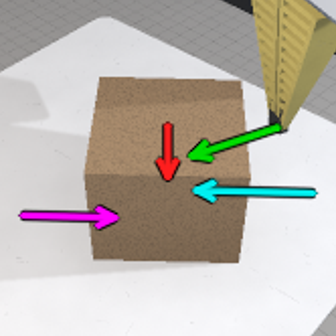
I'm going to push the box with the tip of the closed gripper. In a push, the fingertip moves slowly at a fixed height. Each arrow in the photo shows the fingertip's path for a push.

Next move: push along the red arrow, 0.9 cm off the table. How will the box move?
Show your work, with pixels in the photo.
The push goes from [167, 125] to [167, 177].
In the photo, it goes mostly down.
The center of mass is at [168, 168]. Projected to the push's height, it's at [167, 199].
The push's line passes through the center of mass.
Pushing down, through the center of mass, slides it with almost no turn.
Answer: It slides along with almost no turn.
